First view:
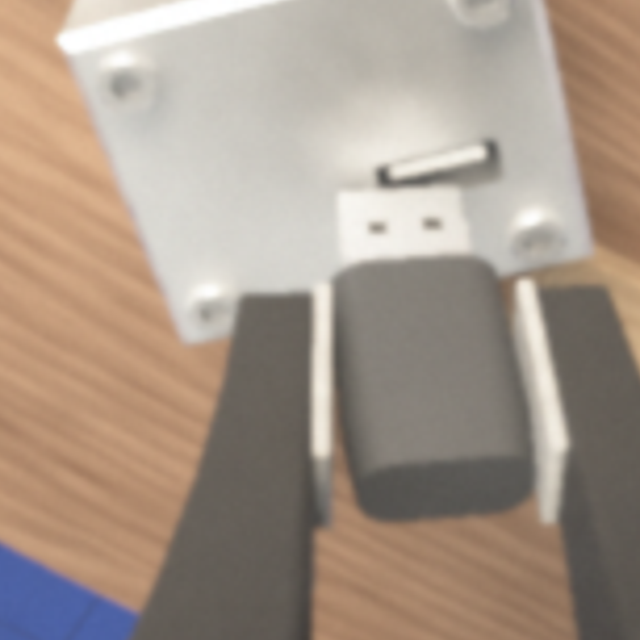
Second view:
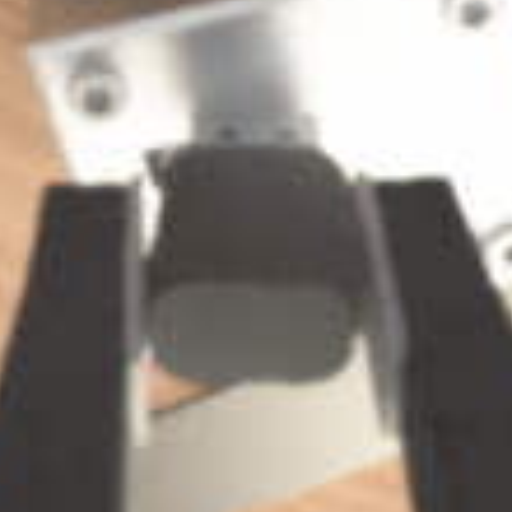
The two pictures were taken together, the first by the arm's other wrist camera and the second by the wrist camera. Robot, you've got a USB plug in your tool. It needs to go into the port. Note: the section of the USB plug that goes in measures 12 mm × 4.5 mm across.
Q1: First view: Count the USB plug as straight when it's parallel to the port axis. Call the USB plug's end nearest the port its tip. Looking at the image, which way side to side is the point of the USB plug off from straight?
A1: Left

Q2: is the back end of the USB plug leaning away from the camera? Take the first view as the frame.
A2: yes

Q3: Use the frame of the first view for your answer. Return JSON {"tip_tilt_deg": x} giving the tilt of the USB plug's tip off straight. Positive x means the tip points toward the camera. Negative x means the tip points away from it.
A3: {"tip_tilt_deg": 9.0}

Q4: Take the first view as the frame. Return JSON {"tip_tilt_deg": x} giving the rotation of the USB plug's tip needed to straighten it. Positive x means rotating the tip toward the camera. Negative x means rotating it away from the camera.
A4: {"tip_tilt_deg": -9.0}

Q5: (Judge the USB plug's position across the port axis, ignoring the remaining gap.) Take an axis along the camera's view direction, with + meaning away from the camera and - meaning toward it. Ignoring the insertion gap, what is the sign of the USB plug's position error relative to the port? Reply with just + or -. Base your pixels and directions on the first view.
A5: +

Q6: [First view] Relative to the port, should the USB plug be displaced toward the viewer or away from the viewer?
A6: Toward the viewer

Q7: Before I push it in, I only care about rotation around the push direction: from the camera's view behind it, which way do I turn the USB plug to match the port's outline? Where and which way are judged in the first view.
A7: Counterclockwise

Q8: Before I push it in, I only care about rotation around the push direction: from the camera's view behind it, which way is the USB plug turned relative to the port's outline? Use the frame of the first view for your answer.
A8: Clockwise

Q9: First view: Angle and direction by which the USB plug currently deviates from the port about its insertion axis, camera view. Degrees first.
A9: 13.9° clockwise

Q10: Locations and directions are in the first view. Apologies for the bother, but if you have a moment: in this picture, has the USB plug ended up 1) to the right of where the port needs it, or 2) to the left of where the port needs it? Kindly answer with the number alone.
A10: 2

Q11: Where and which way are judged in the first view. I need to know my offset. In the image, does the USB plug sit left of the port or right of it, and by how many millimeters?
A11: Left of it, 4.6 mm
